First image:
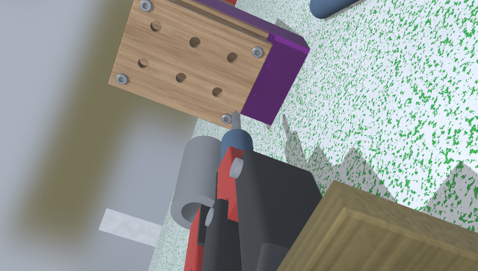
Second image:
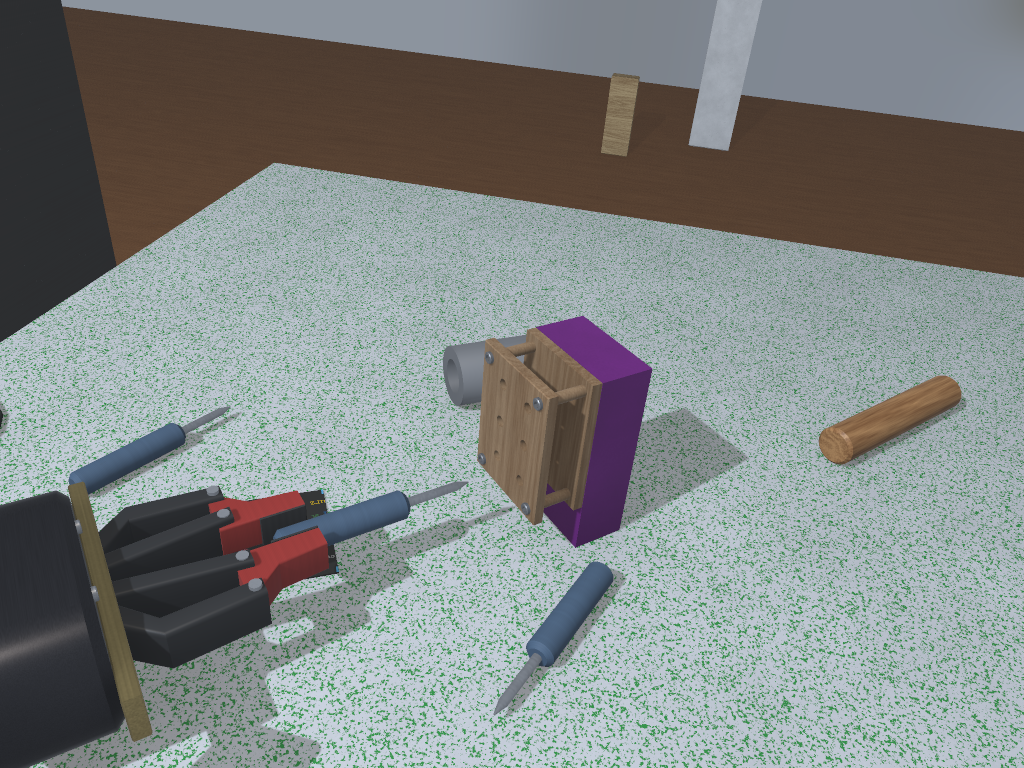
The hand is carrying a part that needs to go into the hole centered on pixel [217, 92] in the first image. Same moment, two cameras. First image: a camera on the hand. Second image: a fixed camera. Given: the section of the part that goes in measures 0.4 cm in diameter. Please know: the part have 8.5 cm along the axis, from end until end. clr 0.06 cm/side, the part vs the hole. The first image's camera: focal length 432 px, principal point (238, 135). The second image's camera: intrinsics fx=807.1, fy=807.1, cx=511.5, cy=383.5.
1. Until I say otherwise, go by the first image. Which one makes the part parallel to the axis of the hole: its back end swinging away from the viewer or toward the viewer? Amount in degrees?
1° away

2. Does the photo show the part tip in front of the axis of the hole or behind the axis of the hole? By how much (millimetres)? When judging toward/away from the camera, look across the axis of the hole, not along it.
3.3 mm behind

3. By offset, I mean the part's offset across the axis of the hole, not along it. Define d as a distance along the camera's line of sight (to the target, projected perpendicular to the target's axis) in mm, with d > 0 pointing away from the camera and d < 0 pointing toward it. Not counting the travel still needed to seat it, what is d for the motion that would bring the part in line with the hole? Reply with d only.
-3.3

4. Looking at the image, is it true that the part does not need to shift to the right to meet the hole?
Yes

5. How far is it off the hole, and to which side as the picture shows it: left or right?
8.8 mm to the right

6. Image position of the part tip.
(235, 110)

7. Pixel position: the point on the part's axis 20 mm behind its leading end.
(236, 129)

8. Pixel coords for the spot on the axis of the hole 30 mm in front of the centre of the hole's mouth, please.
(215, 118)

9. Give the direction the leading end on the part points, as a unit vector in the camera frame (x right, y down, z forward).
[-0.02, -0.45, 0.89]

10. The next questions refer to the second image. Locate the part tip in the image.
(468, 482)

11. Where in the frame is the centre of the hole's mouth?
(497, 455)

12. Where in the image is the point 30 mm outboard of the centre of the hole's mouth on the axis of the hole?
(435, 475)

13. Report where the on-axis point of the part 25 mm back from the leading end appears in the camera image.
(416, 499)

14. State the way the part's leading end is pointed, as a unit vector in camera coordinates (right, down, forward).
[0.84, -0.24, 0.49]

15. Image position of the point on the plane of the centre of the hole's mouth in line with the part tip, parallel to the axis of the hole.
(496, 472)

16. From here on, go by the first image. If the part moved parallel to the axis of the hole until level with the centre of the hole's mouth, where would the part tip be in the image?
(235, 98)

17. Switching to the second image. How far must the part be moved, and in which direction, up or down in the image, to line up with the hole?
6.9 mm up

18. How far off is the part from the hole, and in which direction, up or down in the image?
6.9 mm down
